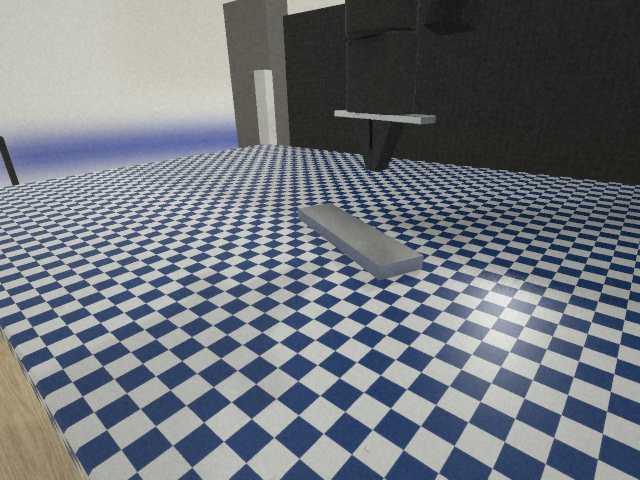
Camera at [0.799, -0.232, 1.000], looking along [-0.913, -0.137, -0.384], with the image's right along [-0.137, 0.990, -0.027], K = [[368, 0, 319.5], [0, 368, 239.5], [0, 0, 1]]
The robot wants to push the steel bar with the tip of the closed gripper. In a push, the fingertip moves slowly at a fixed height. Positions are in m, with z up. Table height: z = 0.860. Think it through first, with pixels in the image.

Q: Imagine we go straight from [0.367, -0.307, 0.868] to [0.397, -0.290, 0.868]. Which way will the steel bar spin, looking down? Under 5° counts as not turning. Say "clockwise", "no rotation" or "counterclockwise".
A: Center of mass: [349, 233]
Path: [310, 202] to [320, 210]
The line of the push goes through the center of mass.
That leaves almost no lever to turn it.
Answer: no rotation
